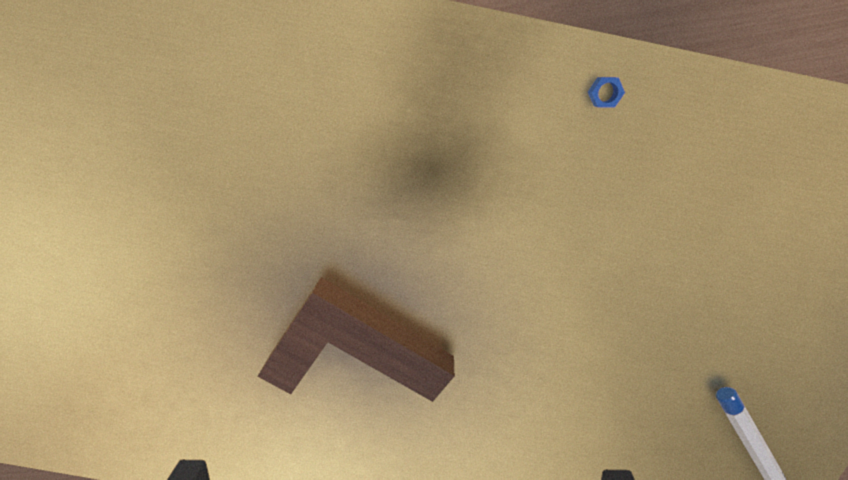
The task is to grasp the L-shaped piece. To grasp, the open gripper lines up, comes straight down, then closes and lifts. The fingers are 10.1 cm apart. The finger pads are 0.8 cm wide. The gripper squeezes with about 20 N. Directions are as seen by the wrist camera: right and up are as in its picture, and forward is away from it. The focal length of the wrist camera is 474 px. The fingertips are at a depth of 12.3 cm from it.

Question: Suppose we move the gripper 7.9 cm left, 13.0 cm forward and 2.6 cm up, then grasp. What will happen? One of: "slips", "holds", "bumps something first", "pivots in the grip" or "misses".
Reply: bumps something first

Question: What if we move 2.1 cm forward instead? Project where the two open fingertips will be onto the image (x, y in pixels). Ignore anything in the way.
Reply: (240, 441) and (573, 449)

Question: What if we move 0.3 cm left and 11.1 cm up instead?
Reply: (199, 53) and (588, 49)
